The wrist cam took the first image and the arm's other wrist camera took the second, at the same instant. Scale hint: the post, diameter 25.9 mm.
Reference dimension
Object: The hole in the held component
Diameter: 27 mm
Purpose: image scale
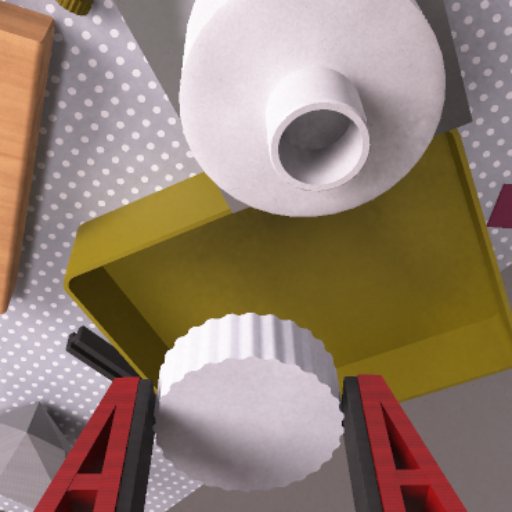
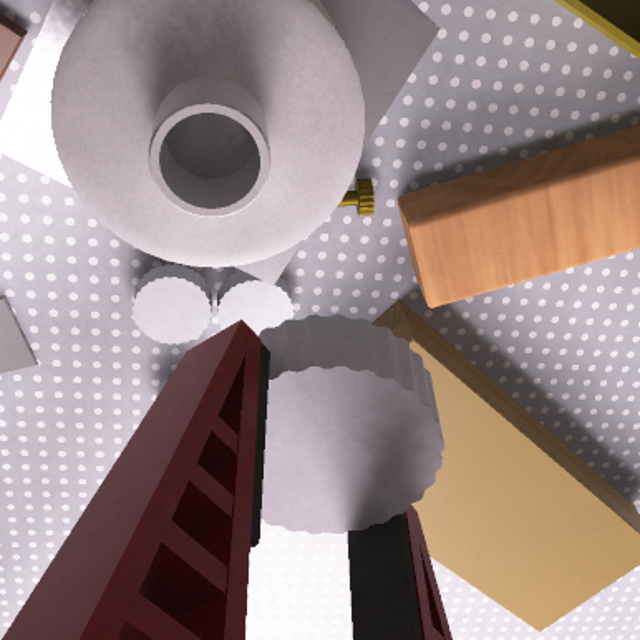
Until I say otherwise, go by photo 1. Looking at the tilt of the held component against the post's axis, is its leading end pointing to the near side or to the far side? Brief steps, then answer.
Leading end at (248, 383)
10 mm back along its center line: (248, 423)
If it were straight, that would be at (249, 428)
The difference has a component of 4.2 px to the near side
At about 3.68 px/mm, that's 4.2 / 3.68 = 1.1 mm
Its back end leans asin(1.1 / 10) = 6° that way, so its leading end points to the far side
Final answer: far side
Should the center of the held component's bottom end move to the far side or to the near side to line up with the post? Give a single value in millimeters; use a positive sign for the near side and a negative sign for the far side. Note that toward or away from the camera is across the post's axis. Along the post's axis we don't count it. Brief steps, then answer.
Photo 1: leading end at (248, 383), post at (320, 148)
Photo 2: leading end at (325, 402), post at (210, 162)
Let g be the gap along the axis, d the offset away from photo 1's camera, and s the offset to the right in photo 1
s ≈ -20.4 mm
In photo 1 it looks 38.0 mm out along the axis: 0.51 g + 0.86 d + 0.1 s = 38.0
In photo 2 it looks 33.8 mm out along the axis: 0.34 g - 0.69 d - 0.63 s = 33.8
Solving: g = 70.8 mm, d = 4.5 mm
Final answer: 4.5
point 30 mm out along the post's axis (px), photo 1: (333, 218)
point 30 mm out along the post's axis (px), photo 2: (207, 220)
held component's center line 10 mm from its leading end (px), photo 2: (327, 450)
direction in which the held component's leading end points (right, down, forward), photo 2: [-0.02, -0.59, 0.81]
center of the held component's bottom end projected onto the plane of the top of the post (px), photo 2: (292, 211)
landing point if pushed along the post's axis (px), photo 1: (242, 175)
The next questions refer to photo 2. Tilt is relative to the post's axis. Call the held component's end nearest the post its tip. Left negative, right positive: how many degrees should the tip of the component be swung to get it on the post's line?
-5°
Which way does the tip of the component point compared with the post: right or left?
Right
